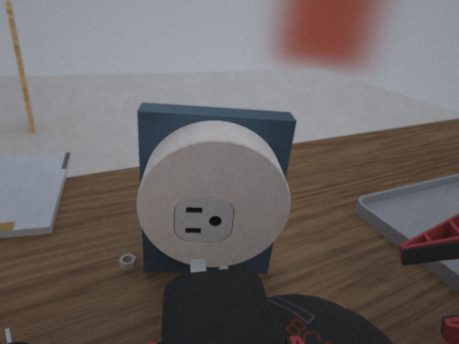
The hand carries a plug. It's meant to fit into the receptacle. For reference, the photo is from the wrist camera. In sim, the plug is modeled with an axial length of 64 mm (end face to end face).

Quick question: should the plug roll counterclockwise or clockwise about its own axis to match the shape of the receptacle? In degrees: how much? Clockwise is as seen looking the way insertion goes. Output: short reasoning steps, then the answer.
Across its tip, its midline runs from (191, 272) to (228, 268)
Matched to the receptacle, that would run from (191, 271) to (228, 270)
So it's rolled about 6° counterclockwise
Answer: 6° clockwise

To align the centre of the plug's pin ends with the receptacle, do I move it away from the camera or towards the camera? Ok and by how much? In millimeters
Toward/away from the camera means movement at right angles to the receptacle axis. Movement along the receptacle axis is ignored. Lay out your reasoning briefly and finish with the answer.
Tip at (210, 270), receptacle at (203, 220)
Gap along the axis ≈ 30.8 mm
Pushed straight in, it lands at (209, 226)
Its miss has a component of 6.2 px away from the camera
Scale that way ≈ 1.58 px/mm
Offset = 6.2 / 1.58 = 3.9 mm
Answer: 3.9 mm towards

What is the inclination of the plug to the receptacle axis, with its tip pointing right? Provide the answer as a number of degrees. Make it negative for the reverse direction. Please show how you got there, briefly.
Tip at (210, 270)
30 mm back along its center line: (217, 325)
If it were straight, that would be at (211, 331)
The difference has a component of 6.0 px right
At about 2.82 px/mm, that's 6.0 / 2.82 = 2.1 mm
Its tail end leans asin(2.1 / 30) = 4° that way, so its tip points left
Answer: -4

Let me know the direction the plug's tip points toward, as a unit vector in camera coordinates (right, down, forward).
[-0.14, -0.39, 0.91]
